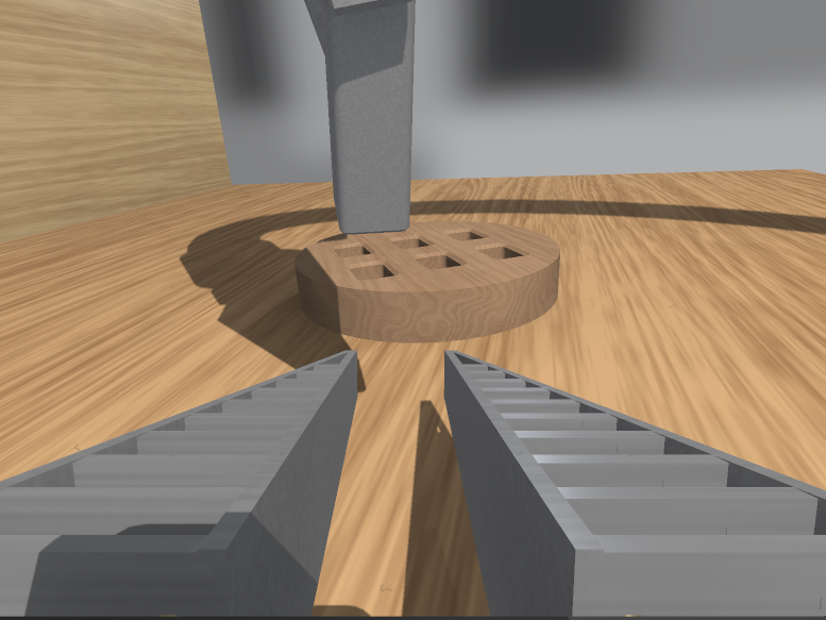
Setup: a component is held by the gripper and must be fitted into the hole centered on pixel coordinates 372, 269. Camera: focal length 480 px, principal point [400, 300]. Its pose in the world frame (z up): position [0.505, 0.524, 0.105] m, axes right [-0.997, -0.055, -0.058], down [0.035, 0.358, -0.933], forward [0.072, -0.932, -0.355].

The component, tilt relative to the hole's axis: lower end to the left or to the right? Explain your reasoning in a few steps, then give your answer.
Lower end at [369, 214]
30 mm back along its center line: [366, 96]
If it were straight, that would be at [359, 95]
The difference has a component of 6.9 px to the right
At about 4.05 px/mm, that's 6.9 / 4.05 = 1.7 mm
Its rear end leans asin(1.7 / 30) = 3° that way, so its lower end points to the left
Answer: Left

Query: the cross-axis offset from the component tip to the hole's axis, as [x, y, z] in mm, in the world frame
[17.3, -123.9, 0.0]

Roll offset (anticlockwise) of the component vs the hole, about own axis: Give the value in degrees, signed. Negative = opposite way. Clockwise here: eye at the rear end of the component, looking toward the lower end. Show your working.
Across its lower end, its midline runs from [339, 215] to [398, 212]
Matched to the hole, that would run from [340, 217] to [397, 211]
So it's rolled about 8° clockwise
Answer: -8

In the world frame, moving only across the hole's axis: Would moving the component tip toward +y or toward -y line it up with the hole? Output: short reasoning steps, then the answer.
Move to the right ≈ -0.6 mm, along [-0.99, -0.13, 0.00]
Move away from the viewer ≈ 125.1 mm, along [0.13, -0.99, 0.00]
y: -0.6 × -0.13 + 125.1 × -0.99 = -123.8 mm
Answer: -y

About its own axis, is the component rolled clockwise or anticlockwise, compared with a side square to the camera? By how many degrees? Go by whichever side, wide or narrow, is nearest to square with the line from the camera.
7° anticlockwise

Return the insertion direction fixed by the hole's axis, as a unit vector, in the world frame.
[0.00, 0.00, -1.00]

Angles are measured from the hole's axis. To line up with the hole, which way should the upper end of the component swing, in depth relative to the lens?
Away from the lens

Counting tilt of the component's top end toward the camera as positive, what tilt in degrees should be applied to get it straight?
-11°

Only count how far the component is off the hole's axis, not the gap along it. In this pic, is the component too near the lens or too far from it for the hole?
Too near

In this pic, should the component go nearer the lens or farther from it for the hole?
Farther

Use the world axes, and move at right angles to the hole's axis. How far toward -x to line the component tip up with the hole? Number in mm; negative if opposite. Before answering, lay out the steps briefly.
Move to the right ≈ -0.6 mm, along [-0.99, -0.13, 0.00]
Move away from the viewer ≈ 125.1 mm, along [0.13, -0.99, 0.00]
x: -0.6 × -0.99 + 125.1 × 0.13 = 16.9 mm
Answer: -16.9
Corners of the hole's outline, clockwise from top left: [349, 265], [382, 260], [397, 274], [361, 279]
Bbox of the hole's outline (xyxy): [349, 260, 397, 279]
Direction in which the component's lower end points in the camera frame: [-0.01, 0.85, 0.53]
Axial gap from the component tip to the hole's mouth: 53.8 mm
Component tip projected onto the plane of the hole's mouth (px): [383, 384]
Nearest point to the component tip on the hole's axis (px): [363, 170]
